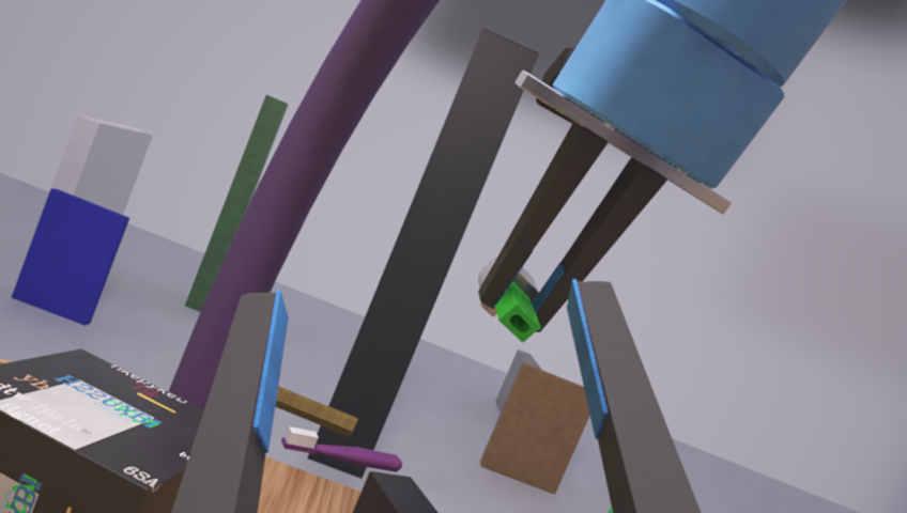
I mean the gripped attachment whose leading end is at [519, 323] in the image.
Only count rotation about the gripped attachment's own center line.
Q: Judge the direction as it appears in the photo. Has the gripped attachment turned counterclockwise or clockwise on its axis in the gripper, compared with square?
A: Clockwise
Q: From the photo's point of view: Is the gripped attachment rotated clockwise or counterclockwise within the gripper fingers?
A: Clockwise
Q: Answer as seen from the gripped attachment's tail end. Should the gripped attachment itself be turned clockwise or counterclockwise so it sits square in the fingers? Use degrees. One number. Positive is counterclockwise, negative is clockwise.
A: -14.8
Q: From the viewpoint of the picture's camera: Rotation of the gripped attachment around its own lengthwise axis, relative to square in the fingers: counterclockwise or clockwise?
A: Clockwise
